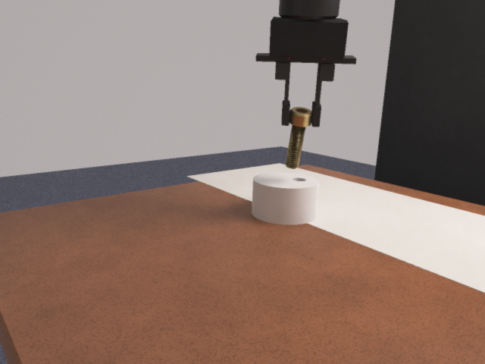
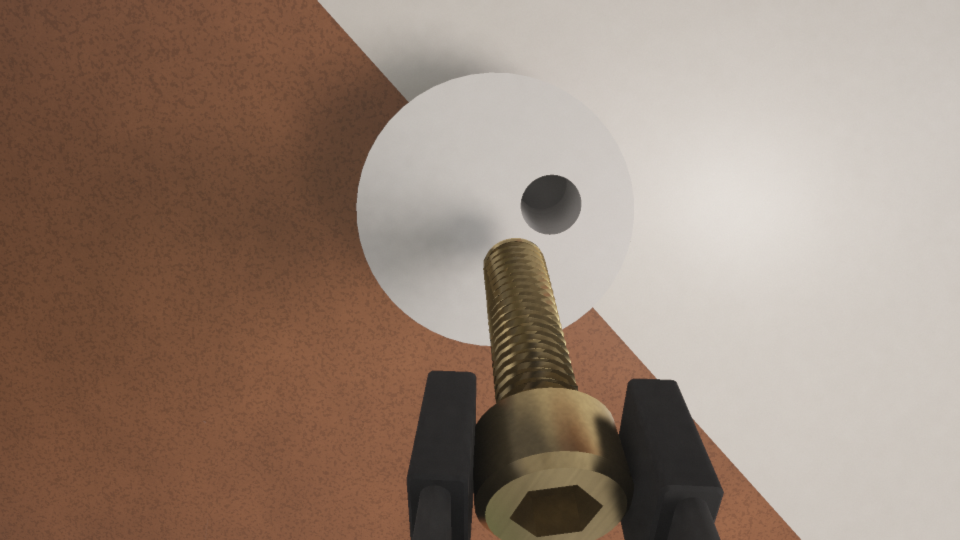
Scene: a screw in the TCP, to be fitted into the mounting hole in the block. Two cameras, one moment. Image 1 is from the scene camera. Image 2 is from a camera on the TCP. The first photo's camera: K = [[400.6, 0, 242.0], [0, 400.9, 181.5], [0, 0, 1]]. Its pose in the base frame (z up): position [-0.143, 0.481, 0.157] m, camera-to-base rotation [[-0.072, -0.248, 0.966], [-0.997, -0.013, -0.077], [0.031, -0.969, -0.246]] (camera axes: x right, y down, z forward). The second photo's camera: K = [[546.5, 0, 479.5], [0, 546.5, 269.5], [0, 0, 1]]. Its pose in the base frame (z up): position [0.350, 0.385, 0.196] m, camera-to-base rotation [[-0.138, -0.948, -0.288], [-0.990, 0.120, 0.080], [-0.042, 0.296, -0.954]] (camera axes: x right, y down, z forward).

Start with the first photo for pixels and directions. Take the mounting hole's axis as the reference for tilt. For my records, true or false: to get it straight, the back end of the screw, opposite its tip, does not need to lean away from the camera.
False

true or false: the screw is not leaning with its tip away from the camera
false

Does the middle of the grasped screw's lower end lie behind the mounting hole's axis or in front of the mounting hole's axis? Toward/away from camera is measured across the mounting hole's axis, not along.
in front

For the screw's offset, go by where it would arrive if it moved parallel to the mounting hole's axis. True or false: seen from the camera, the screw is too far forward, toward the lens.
True

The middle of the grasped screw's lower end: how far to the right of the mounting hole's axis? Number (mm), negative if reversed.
-9.7

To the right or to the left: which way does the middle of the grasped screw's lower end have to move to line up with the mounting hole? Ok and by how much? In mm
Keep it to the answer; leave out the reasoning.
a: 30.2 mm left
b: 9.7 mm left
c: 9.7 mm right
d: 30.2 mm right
c

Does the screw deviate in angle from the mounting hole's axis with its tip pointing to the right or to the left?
left

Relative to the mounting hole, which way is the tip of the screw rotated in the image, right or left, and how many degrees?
Left, 6 degrees

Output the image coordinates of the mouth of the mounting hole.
(299, 179)

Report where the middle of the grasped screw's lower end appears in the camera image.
(291, 165)

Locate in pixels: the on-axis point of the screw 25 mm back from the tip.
(295, 146)

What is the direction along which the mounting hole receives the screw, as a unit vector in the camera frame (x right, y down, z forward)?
[-0.03, 0.97, 0.25]

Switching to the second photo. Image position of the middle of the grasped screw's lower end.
(513, 262)

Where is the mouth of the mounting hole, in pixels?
(550, 205)

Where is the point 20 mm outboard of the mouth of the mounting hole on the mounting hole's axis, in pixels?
(557, 220)

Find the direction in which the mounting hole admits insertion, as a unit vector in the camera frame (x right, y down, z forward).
[0.04, -0.30, 0.95]

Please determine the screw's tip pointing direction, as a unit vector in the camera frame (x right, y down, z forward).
[-0.04, -0.56, 0.83]

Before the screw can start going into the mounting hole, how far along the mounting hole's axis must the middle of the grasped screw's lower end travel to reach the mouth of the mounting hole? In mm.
18.8 mm

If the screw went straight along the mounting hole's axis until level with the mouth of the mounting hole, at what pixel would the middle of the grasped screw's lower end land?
(512, 244)

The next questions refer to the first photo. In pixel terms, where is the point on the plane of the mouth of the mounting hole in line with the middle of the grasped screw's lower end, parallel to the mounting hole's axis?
(290, 181)

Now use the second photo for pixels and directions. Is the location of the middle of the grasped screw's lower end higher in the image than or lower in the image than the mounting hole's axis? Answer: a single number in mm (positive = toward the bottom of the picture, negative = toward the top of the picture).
11.5
